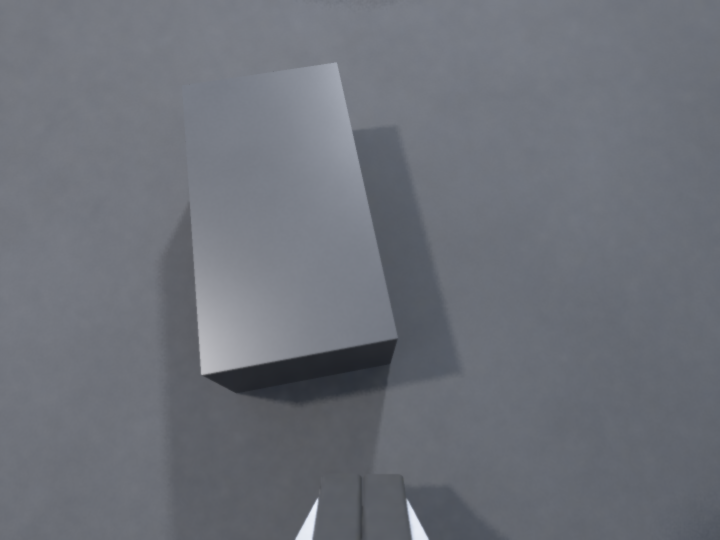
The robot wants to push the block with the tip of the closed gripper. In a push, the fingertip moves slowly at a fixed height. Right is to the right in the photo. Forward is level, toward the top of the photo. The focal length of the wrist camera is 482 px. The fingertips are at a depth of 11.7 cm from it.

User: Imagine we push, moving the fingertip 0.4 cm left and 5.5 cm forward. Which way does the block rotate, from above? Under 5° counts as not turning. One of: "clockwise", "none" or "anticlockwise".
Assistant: anticlockwise
